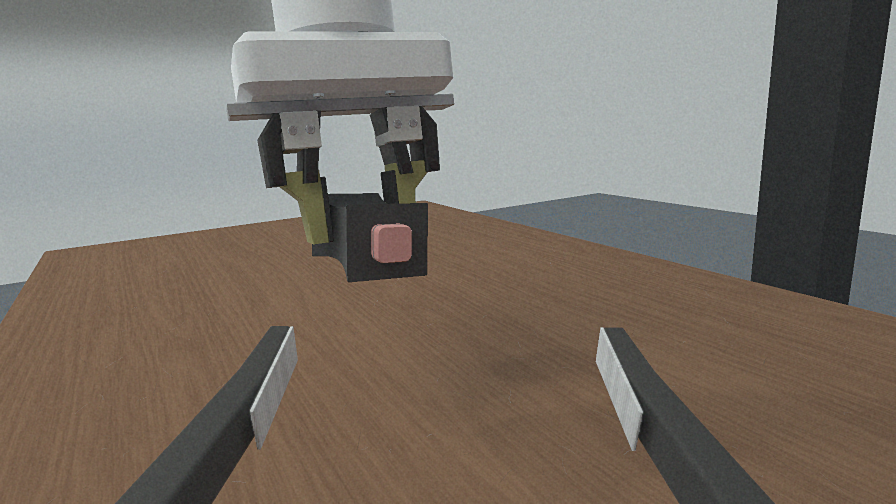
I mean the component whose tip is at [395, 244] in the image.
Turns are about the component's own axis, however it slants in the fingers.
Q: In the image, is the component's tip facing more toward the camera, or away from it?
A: toward
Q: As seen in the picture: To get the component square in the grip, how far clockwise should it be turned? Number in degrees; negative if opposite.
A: -5
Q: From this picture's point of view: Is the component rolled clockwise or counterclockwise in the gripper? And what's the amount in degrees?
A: clockwise, 5°
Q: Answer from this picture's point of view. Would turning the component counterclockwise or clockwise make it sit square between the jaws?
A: counterclockwise
